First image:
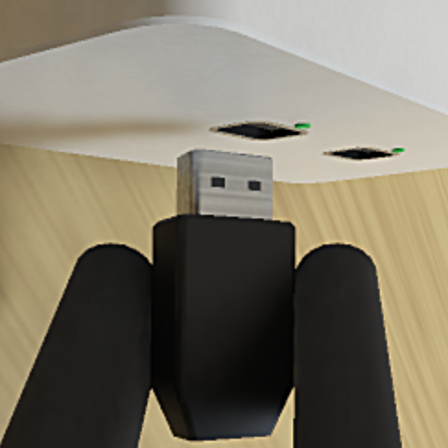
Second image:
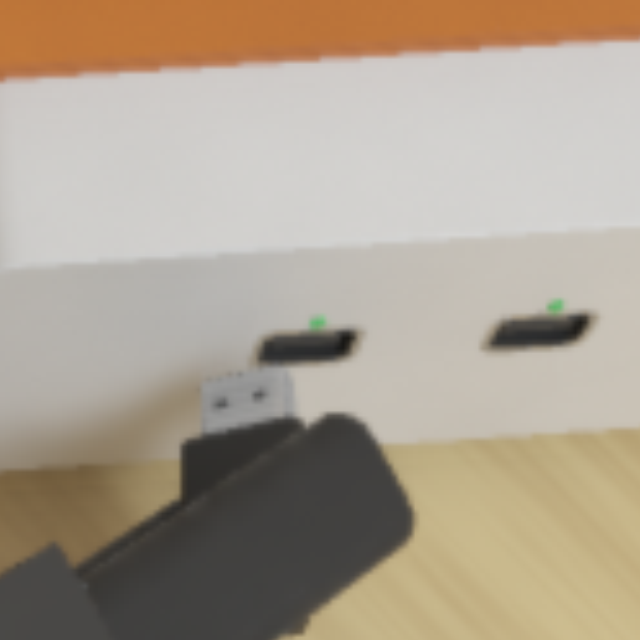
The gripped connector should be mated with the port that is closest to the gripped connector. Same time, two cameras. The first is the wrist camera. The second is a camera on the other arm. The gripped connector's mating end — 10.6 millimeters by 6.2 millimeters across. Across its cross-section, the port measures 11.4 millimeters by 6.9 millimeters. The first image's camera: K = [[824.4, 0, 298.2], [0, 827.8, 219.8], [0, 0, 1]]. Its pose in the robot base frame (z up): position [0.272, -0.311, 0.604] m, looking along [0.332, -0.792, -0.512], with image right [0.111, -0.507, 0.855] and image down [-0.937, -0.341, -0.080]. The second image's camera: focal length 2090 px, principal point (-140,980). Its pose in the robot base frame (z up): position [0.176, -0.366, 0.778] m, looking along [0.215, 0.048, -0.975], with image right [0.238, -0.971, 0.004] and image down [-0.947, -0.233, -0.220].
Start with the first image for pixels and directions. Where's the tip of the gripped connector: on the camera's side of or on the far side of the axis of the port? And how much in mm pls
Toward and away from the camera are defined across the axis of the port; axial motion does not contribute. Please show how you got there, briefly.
The first image: tip at (225,157), port at (260,131)
The second image: tip at (247,382), port at (306,347)
Let g be the gap along the axis, d the offset away from the first image's camera, and s the offset to the right in the first image
s ≈ -4.4 mm
In the first image it looks 2.9 mm out along the axis: 0.98 g + 0.18 d = 2.9
In the second image it looks -7.5 mm across the axis (right is positive): 0.64 d + 0.77 s = -7.5
Solving: g = 4.1 mm, d = -6.4 mm
Answer: 6.4 mm to the camera's side
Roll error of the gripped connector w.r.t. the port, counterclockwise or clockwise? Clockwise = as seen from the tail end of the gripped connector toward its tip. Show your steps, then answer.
Across its tip, its midline runs from (183,152) to (264,161)
Matched to the port, that would run from (197,149) to (250,164)
So it's rolled about 29° counterclockwise
Answer: counterclockwise
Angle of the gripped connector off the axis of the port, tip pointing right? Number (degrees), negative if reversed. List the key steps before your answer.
Tip at (225,157)
30 mm back along its center line: (222,416)
If it were straight, that would be at (237,413)
The difference has a component of 14.5 px left
At about 8.7 px/mm, that's 14.5 / 8.7 = 1.7 mm
Its tail end leans asin(1.7 / 30) = 3° that way, so its tip points right
Answer: 3
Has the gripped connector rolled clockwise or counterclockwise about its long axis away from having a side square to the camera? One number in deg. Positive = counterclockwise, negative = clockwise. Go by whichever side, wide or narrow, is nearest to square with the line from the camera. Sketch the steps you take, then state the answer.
Across its tip, its midline runs from (183,152) to (264,161)
Square to the camera, that would run from (180,156) to (270,158)
So it's rolled about 25° clockwise
Answer: -25
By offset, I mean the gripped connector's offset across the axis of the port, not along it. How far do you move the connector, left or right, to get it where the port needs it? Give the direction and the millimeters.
4.4 mm right
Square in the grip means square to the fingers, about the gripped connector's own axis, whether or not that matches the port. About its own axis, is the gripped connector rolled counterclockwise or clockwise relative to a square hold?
clockwise
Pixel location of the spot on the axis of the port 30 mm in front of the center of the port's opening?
(272,369)
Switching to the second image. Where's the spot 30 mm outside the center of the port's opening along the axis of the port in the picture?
(337,576)
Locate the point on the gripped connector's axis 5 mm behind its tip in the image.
(248,420)
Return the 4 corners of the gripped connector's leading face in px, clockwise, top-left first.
(196,381), (282,361), (297,383), (213,403)
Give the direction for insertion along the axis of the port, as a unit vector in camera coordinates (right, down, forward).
[-0.08, -0.97, 0.22]
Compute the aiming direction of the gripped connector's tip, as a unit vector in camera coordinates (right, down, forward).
[0.00, -0.98, 0.21]
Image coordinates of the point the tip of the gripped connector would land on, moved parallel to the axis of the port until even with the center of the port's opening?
(243,352)
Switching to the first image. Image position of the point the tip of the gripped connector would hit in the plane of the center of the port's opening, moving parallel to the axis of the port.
(223,123)
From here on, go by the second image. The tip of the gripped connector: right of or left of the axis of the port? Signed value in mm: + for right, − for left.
-7.5
